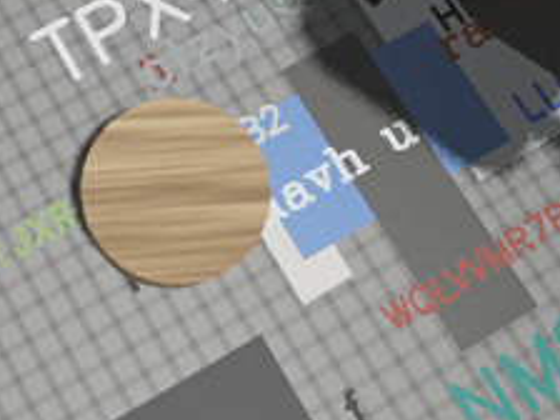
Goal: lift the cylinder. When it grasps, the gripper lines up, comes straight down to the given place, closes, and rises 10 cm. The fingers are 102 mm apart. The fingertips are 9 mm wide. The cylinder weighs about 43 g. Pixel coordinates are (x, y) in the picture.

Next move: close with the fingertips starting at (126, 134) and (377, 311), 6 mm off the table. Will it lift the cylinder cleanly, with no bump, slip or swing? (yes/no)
no
